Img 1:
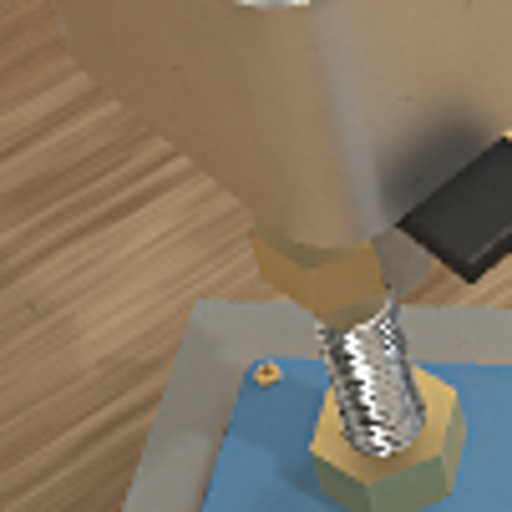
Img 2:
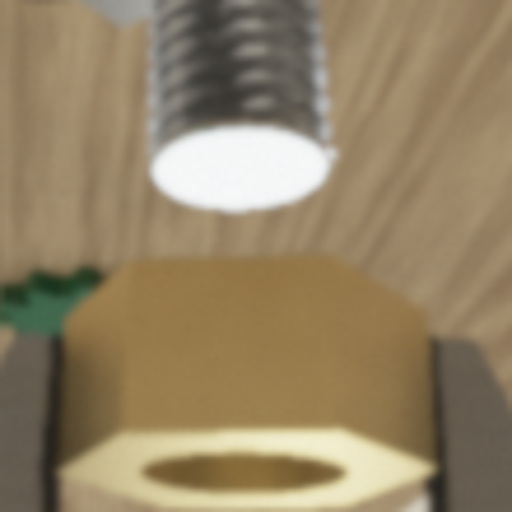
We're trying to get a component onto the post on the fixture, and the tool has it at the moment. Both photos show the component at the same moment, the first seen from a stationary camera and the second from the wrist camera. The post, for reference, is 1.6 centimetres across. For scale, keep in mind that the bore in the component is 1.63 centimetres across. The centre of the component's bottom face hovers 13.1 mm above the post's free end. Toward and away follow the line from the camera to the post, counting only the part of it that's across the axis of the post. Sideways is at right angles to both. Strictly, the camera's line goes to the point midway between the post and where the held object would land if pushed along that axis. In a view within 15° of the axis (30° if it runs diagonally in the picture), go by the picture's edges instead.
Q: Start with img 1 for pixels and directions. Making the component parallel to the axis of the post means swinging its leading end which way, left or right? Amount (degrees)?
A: 1° right
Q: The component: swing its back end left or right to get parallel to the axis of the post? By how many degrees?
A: 1° left
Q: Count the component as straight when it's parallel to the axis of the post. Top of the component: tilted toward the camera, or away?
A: Toward
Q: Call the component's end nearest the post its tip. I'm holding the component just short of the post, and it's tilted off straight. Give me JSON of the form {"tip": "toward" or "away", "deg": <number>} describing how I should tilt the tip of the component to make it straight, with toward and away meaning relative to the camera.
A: {"tip": "toward", "deg": 2}
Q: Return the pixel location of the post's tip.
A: (351, 297)
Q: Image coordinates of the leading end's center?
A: (340, 252)
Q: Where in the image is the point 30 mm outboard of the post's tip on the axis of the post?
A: (322, 191)
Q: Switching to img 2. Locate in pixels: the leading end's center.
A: (245, 313)
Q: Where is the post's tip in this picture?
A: (240, 171)
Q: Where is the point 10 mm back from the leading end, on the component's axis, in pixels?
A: (244, 431)
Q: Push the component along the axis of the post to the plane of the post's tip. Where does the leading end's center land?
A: (239, 171)
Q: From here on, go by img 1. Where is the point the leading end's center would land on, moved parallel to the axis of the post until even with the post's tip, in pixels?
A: (352, 297)
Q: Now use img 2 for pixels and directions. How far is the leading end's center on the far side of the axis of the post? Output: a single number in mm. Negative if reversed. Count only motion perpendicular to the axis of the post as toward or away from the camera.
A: 0.1
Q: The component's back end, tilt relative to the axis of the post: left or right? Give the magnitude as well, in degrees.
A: 2° left
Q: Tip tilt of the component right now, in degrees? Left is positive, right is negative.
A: -2°
